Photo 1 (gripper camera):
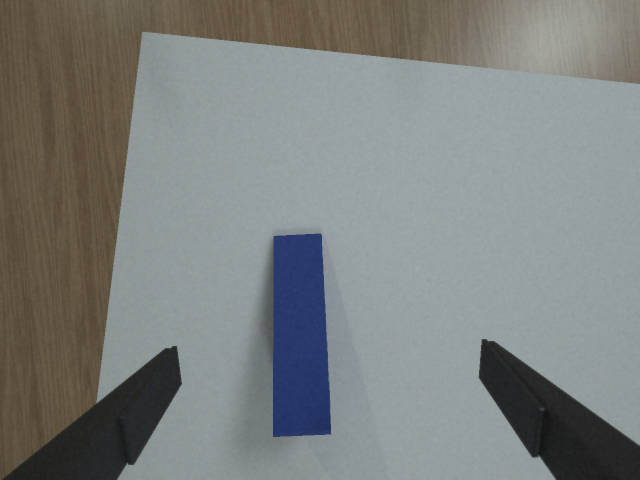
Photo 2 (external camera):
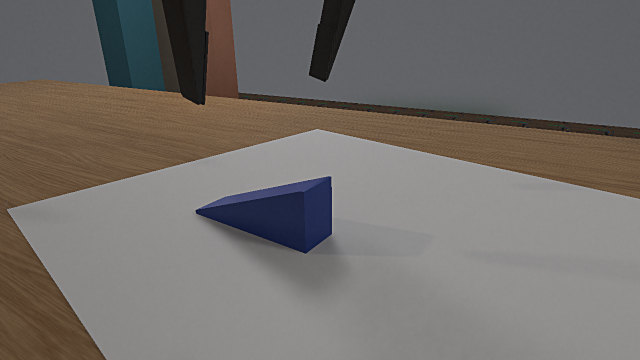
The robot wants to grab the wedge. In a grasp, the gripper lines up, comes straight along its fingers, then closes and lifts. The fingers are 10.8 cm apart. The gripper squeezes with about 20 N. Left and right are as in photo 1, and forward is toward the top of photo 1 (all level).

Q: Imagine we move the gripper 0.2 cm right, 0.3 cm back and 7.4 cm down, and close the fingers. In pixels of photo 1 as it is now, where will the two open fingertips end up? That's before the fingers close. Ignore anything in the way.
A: (234, 328) and (429, 324)

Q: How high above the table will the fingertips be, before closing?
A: 1.6 cm

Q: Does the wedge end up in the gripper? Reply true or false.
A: true

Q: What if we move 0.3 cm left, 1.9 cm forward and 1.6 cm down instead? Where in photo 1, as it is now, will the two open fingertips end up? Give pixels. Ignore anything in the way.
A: (189, 305) and (456, 299)

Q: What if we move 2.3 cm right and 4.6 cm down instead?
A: (264, 335) and (489, 330)
